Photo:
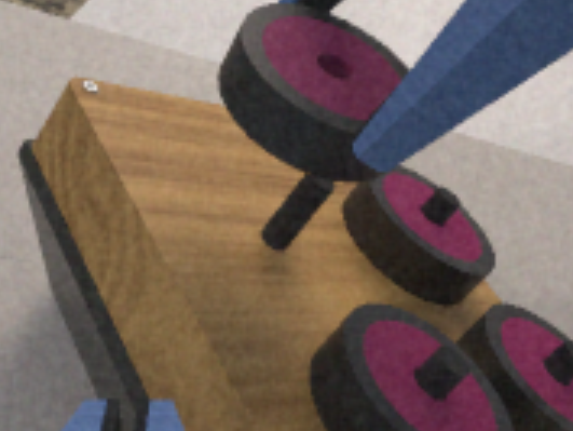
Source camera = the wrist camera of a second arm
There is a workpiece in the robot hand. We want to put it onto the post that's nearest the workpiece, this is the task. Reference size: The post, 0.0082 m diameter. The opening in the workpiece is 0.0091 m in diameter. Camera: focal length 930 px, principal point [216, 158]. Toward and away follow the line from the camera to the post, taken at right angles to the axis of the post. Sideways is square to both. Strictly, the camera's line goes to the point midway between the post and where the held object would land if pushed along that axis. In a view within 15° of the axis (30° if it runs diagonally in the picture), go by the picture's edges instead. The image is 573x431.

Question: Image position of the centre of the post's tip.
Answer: [322, 178]
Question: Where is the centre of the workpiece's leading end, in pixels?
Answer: [307, 113]
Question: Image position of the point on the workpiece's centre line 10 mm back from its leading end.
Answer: [326, 80]
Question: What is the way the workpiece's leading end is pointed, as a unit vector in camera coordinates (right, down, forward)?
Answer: [-0.38, 0.70, 0.60]
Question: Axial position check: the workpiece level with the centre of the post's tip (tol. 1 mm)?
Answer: No
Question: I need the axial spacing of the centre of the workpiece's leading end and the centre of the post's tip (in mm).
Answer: 16.1 mm
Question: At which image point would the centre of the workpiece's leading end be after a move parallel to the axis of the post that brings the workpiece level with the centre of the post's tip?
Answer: [269, 163]
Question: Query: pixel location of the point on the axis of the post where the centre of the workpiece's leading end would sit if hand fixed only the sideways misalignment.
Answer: [360, 131]
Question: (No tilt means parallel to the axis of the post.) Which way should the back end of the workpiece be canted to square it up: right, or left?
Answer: It should be canted right.
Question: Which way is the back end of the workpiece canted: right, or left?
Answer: It's canted left.
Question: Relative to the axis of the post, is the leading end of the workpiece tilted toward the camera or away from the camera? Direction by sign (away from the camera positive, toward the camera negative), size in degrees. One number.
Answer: 11
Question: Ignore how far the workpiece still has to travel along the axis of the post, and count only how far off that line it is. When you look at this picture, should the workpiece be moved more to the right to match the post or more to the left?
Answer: right
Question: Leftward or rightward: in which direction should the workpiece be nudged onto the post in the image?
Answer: Rightward
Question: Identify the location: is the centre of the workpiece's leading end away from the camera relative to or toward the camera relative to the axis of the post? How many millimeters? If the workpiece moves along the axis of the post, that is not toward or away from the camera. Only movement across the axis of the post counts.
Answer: Toward, 11.5 mm
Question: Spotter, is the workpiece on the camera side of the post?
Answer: Yes
